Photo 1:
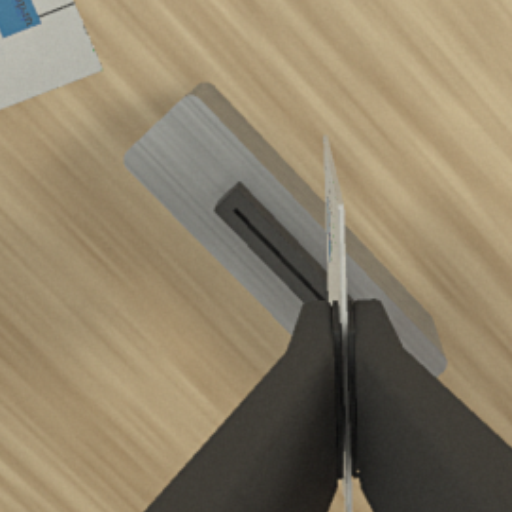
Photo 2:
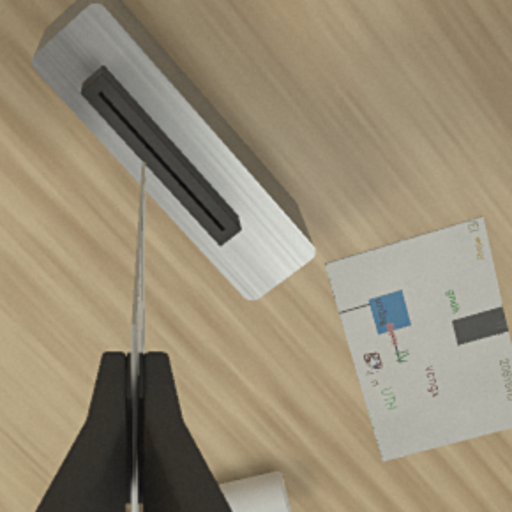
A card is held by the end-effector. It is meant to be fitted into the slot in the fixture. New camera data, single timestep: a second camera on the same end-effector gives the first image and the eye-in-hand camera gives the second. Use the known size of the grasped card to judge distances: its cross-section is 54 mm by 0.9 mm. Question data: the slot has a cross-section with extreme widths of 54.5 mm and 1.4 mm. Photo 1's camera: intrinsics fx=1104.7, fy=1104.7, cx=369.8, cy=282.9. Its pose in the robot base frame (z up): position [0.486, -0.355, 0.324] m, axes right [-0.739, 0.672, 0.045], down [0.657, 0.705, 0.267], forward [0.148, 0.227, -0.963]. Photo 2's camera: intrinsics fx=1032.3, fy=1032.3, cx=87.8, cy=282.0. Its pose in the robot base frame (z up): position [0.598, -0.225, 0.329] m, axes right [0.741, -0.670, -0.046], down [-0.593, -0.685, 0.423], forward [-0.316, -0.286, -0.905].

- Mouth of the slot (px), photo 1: (307,285)
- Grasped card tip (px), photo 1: (329,253)
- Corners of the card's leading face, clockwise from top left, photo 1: (323,141), (327,141), (334,360), (330,360)
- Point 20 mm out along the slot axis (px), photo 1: (307,307)
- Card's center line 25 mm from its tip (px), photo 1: (332,281)
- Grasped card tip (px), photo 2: (143,259)
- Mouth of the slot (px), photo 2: (163,163)
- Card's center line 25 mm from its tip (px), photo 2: (141,302)
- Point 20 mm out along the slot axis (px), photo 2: (164,187)
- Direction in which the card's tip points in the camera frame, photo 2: [0.07, -0.44, 0.90]
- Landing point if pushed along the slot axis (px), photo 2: (143,215)
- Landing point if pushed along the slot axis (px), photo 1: (327,224)

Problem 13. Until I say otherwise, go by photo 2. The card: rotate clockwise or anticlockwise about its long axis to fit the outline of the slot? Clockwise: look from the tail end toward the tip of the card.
Anticlockwise

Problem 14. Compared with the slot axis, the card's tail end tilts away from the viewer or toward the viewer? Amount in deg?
1° away

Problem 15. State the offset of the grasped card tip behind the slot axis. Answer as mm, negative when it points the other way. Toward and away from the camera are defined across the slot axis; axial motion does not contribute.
+16

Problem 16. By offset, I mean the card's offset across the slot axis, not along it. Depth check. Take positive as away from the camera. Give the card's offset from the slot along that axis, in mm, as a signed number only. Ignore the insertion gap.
+16

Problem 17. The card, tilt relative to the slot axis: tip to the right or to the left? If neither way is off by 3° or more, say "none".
none

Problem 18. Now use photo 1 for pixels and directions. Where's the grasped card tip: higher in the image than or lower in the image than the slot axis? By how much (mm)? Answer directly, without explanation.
16 mm higher
